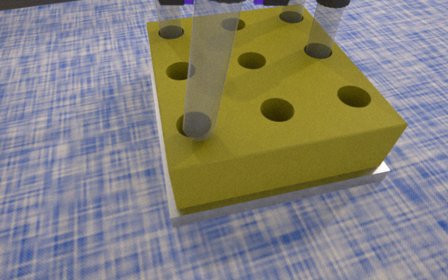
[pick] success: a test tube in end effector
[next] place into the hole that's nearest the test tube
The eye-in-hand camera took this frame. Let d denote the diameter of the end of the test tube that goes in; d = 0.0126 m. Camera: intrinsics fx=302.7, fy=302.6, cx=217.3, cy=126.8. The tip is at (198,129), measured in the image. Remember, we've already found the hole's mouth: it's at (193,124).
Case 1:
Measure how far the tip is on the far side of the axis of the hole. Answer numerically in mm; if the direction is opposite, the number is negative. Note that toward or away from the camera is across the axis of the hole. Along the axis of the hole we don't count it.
-6.2
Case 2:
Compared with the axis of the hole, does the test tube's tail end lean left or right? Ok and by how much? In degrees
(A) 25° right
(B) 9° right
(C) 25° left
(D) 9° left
B
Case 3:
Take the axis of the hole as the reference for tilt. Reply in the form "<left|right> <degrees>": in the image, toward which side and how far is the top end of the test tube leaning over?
right 9
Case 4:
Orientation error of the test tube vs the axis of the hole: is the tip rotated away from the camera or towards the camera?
away
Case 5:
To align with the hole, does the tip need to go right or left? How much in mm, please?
left, 1.6 mm
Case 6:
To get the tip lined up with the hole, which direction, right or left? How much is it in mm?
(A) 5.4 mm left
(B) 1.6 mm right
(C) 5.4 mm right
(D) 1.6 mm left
D
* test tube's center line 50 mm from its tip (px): (216,14)
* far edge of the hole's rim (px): (192,111)
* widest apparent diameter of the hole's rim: 35 px
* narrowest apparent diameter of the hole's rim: 26 px
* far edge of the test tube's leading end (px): (197,119)
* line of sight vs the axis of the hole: 43°
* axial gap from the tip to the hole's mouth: 3.2 mm
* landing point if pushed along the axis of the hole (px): (198,134)
